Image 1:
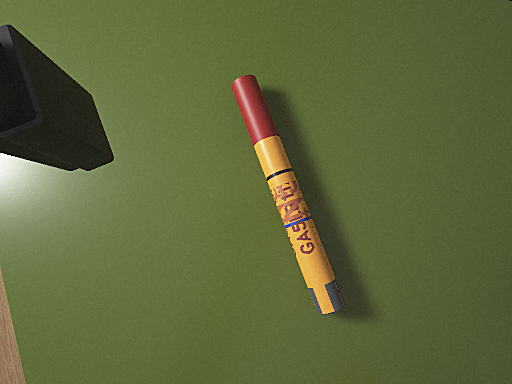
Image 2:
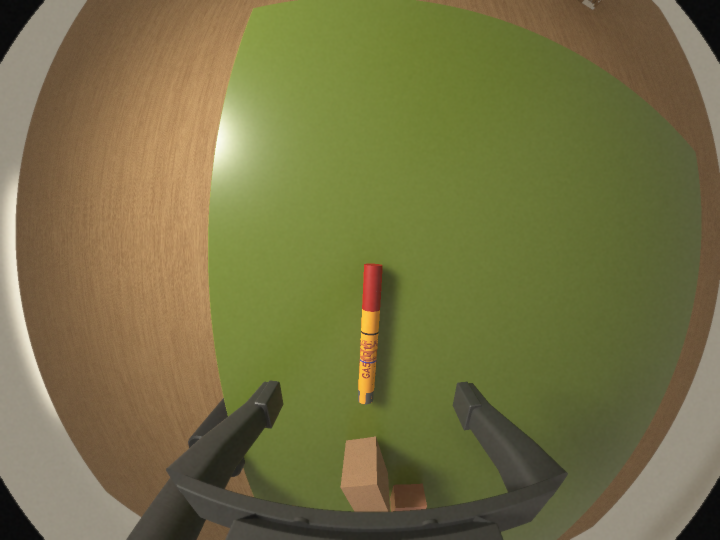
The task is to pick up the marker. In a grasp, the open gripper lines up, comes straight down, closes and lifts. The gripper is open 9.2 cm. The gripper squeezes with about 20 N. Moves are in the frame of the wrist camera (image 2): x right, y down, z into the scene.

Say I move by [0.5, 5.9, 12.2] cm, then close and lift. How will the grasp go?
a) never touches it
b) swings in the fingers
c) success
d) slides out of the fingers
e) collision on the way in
c
